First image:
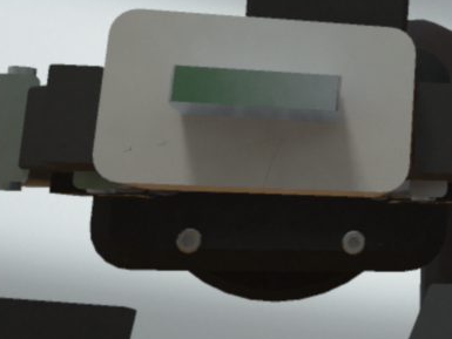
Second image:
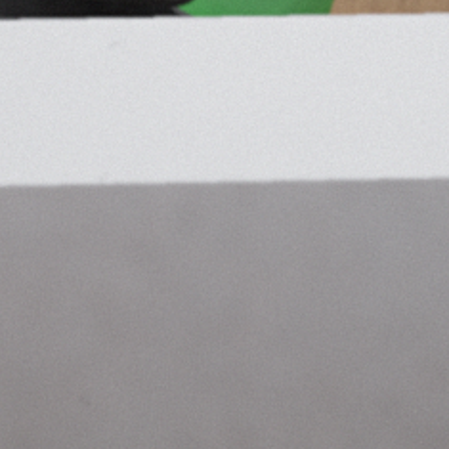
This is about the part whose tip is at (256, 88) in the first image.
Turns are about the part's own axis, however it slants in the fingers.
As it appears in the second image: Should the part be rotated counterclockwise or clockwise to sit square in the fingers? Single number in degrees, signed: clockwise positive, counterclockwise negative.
+0.7
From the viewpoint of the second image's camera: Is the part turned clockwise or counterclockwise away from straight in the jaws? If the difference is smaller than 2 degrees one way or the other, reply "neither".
neither
